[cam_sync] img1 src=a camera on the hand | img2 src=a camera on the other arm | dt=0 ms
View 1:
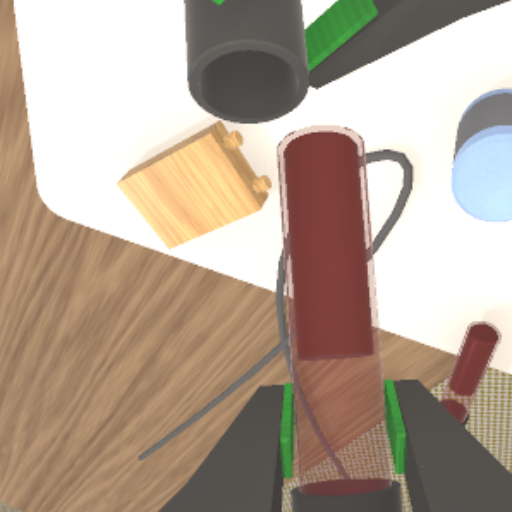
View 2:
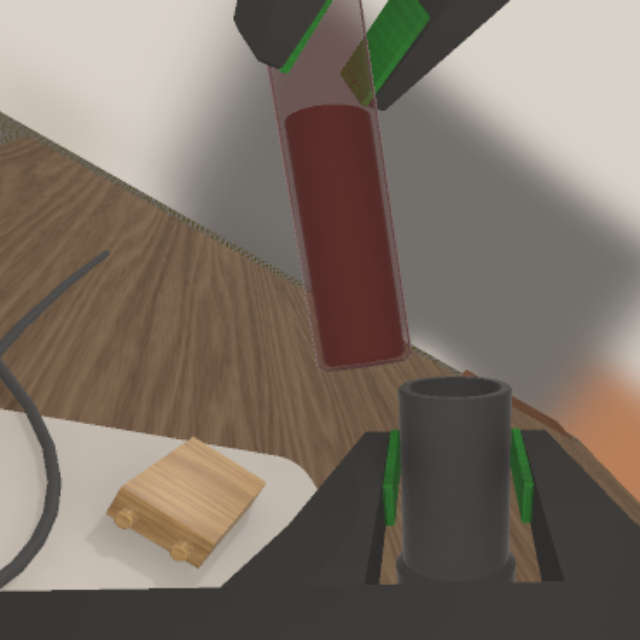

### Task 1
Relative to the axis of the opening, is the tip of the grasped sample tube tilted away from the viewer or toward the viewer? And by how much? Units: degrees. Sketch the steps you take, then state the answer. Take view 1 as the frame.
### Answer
If it were straight, the grasped sample tube would be seen about 57° from end-on
It's seen about 66° from end-on
Its tail end leans 66 - 57 = 9° away from the viewer, so its tip points toward the viewer
Answer: 9 degrees toward

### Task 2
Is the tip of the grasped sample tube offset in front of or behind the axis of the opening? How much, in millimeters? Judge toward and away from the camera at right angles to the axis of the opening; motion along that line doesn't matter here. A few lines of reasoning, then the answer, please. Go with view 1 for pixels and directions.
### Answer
View 1: tip at (320, 143), opening at (249, 87)
View 2: tip at (366, 365), opening at (454, 386)
Let g be the gap along the axis, d the offset away from view 1's camera, and s the offset to the right in view 1
s ≈ 13.0 mm
In view 1 it looks 11.0 mm out along the axis: 0.78 g + 0.62 d - 0.04 s = 11.0
In view 2 it looks -17.1 mm across the axis (right is positive): -0.84 d - 0.55 s = -17.1
Solving: g = 5.4 mm, d = 11.8 mm
Answer: 11.8 mm behind

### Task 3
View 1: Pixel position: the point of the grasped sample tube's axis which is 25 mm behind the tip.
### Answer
(328, 260)

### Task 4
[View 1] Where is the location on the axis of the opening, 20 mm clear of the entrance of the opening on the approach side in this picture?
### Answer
(256, 181)

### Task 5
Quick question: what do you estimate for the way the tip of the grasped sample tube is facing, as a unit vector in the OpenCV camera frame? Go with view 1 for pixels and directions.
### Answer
[-0.07, -0.99, 0.07]

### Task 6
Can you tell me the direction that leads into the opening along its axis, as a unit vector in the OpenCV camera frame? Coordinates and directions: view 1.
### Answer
[-0.09, -0.97, 0.24]

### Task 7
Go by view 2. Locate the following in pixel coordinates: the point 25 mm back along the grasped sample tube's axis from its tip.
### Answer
(345, 232)

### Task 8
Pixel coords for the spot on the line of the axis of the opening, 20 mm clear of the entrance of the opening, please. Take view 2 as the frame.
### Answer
(454, 285)

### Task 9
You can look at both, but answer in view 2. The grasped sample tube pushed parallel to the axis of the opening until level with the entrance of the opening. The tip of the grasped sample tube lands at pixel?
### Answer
(367, 391)

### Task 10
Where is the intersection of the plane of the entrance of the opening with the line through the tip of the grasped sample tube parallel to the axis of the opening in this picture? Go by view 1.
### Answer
(317, 121)
